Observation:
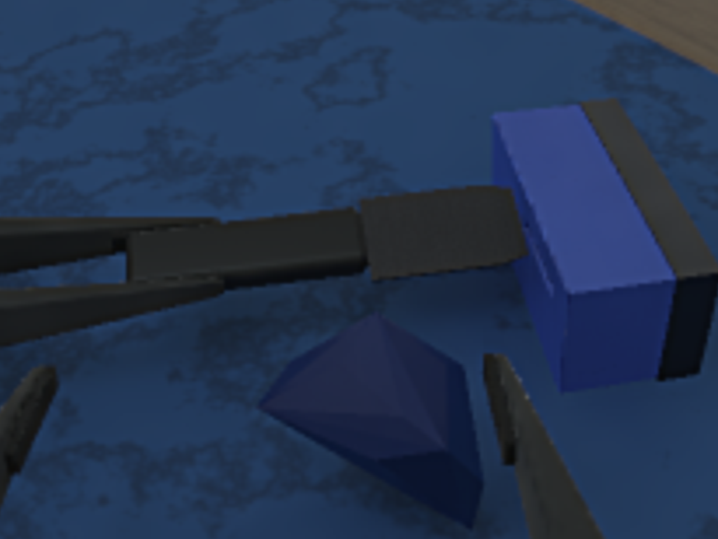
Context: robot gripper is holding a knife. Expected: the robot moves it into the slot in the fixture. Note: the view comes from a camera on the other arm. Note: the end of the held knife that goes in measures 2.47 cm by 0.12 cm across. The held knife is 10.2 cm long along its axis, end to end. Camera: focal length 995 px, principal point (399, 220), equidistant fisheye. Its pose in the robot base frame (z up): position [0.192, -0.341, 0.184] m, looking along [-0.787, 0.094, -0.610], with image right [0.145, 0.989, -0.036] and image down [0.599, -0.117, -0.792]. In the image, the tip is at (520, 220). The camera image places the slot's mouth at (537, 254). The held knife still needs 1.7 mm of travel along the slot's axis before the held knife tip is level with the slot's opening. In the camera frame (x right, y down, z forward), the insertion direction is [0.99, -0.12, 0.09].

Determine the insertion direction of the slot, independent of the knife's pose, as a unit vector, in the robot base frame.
[0.00, 1.00, 0.00]
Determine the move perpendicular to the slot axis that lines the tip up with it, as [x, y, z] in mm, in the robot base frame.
[11.6, 0.0, -2.0]
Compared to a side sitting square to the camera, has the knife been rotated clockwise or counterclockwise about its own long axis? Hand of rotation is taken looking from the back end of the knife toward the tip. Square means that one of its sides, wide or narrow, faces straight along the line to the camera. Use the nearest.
Counterclockwise
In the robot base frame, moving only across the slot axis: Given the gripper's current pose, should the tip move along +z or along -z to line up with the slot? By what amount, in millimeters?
-z, 2.0 mm
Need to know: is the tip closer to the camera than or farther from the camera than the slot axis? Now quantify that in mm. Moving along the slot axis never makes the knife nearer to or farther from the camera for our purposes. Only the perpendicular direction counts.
Can't tell exactly from this view: probably between 3.0 mm closer and 13.0 mm farther. I'd look again from closer, or from another side.
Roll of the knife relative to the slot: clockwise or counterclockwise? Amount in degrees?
Clockwise, 19 degrees
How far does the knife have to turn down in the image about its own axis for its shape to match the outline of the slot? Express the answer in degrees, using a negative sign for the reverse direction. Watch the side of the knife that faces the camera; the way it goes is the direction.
-19
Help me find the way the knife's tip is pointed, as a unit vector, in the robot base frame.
[0.00, 1.00, 0.00]
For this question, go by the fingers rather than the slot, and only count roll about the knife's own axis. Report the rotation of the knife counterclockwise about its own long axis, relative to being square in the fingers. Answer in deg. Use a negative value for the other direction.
-19
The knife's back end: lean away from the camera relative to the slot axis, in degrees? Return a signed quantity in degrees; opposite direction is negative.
0
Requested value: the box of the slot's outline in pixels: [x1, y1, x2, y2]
[524, 220, 550, 290]
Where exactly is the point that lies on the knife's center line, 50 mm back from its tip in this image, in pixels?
(327, 243)
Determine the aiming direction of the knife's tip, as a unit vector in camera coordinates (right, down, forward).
[0.99, -0.12, 0.09]
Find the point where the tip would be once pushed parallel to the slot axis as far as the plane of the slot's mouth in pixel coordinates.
(526, 220)
